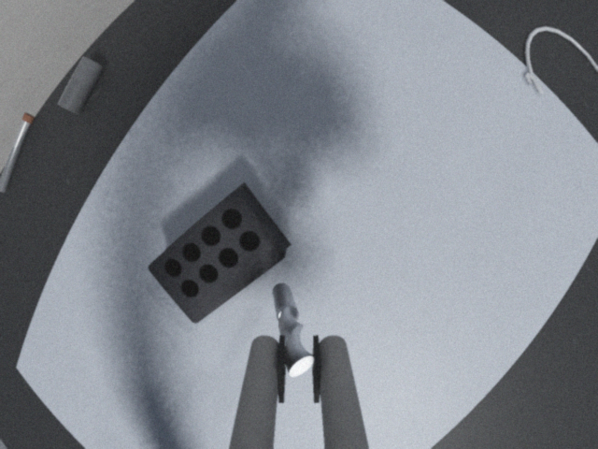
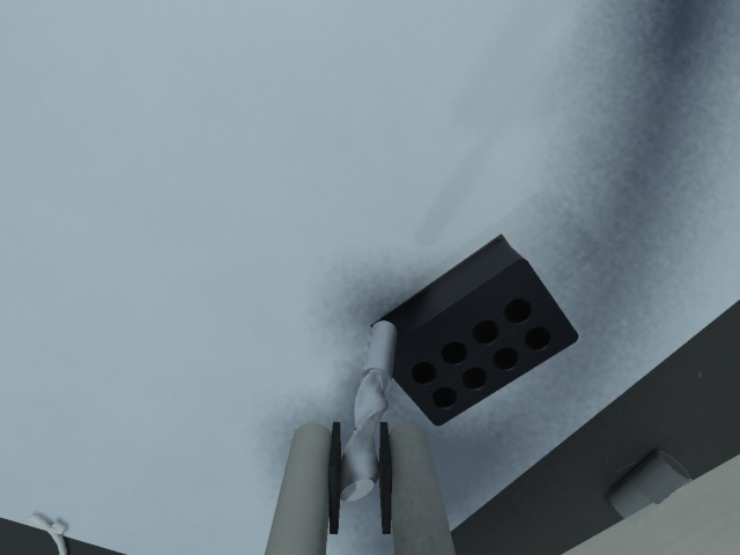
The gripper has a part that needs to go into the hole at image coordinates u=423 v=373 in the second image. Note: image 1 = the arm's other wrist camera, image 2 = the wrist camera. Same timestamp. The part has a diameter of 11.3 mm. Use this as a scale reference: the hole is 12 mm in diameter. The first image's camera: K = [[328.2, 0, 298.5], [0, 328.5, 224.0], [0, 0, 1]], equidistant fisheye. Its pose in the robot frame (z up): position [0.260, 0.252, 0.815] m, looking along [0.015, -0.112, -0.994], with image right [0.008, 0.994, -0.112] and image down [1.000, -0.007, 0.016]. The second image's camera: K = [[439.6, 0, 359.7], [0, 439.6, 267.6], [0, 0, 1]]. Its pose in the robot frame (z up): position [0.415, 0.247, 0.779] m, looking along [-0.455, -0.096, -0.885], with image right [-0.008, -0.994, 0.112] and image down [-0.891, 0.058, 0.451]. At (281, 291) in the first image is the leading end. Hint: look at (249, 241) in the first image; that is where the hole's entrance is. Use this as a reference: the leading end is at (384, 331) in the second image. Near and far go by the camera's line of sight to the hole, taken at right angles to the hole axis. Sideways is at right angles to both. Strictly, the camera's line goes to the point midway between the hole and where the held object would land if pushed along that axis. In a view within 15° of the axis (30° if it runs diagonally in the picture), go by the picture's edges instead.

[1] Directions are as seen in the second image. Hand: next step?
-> Swing the part's rear end 8.1° right, pivoting on its leading end. Move the part 14 mm right and 32 mm away from the camera. Then guide it straight in.
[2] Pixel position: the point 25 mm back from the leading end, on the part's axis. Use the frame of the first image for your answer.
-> (285, 306)
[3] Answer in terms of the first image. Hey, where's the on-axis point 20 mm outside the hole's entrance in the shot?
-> (244, 248)
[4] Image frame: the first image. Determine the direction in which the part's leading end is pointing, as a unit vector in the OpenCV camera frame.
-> [-0.13, -0.13, 0.98]
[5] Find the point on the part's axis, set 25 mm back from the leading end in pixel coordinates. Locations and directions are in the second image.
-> (379, 362)
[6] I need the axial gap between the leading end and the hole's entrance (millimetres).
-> 11 mm
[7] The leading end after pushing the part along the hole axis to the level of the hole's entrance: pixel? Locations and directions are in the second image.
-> (383, 320)
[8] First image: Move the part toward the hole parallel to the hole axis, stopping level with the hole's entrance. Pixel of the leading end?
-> (282, 285)
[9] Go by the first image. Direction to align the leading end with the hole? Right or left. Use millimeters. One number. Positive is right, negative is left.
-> -29
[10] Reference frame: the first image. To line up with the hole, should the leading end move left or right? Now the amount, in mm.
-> left, 29 mm
